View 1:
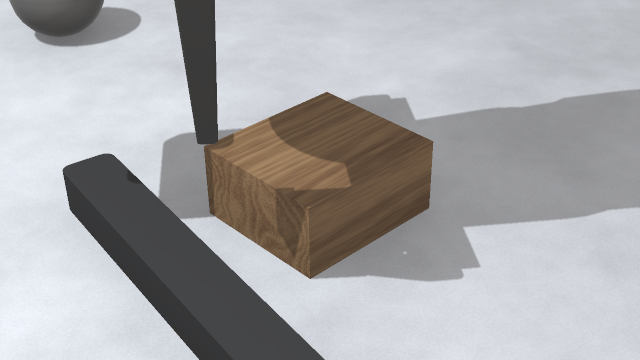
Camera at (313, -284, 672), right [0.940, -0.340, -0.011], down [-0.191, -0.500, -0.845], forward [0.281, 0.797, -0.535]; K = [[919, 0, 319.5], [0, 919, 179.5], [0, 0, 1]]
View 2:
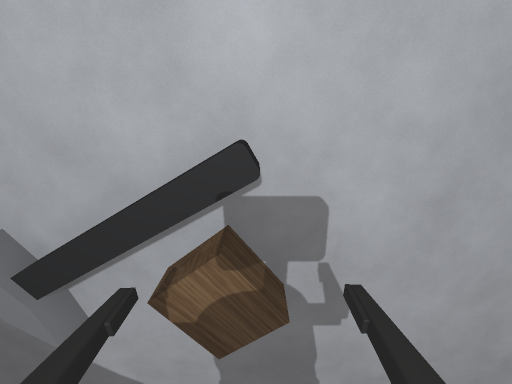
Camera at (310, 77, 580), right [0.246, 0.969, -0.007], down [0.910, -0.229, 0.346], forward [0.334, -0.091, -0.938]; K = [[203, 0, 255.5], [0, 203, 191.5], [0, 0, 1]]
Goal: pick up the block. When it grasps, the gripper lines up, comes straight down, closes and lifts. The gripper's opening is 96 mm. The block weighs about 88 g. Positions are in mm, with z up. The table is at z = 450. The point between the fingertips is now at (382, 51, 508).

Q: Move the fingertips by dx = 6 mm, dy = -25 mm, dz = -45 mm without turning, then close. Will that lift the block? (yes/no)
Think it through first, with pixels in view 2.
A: Open fingertips: (145, 252) and (282, 250)
Their height above the table: 13 mm
Way in: clear.
The fingers overlap it by 21 mm from their tips.
They meet a corner or a slope.
That's too steep for friction to hold.
Answer: no
